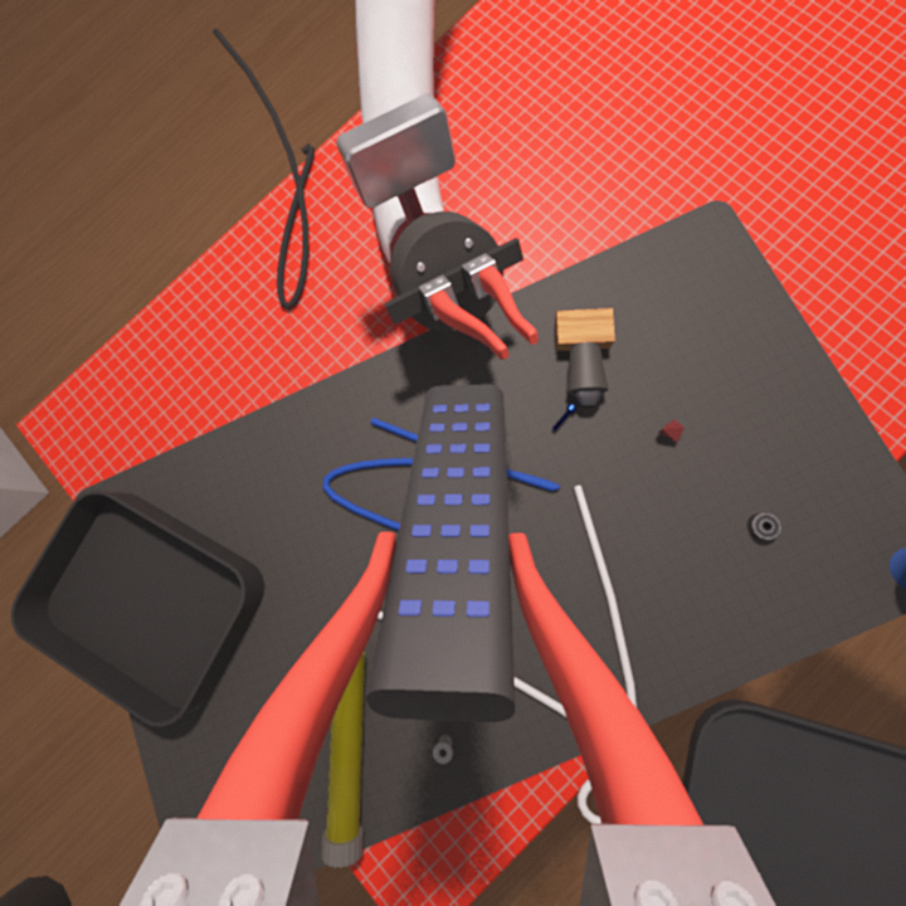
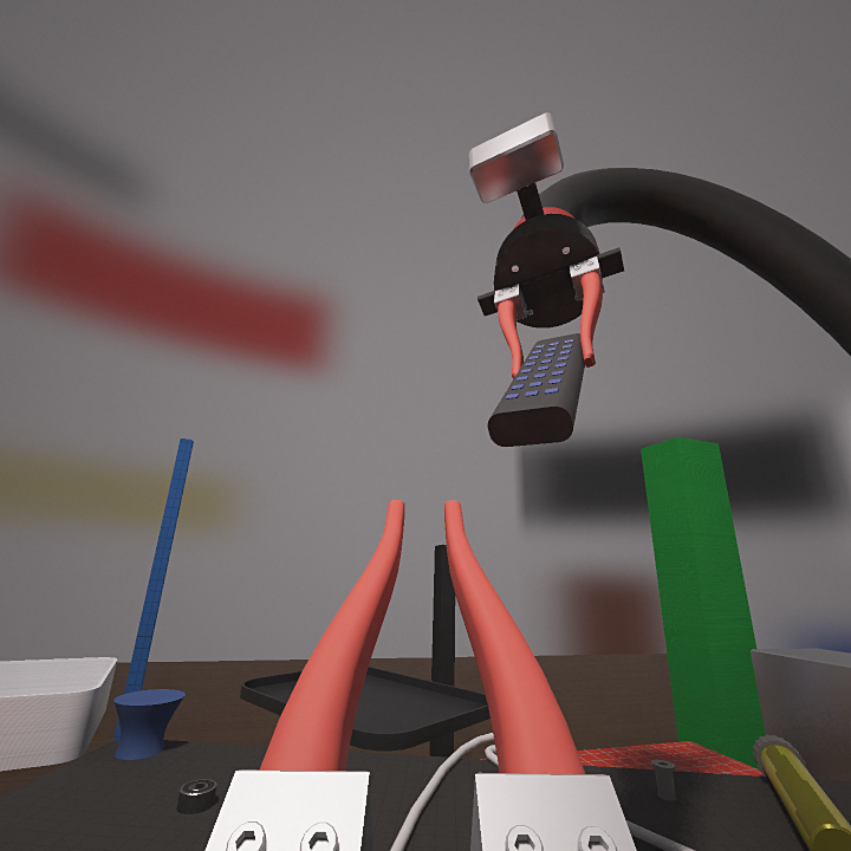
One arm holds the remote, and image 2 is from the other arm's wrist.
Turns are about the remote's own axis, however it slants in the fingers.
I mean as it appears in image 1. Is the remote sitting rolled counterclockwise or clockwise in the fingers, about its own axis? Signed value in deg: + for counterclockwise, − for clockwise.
+5

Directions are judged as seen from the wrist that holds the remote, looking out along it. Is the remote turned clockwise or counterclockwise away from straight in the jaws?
counterclockwise

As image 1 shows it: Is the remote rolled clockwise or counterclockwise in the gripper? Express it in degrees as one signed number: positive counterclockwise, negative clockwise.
+5
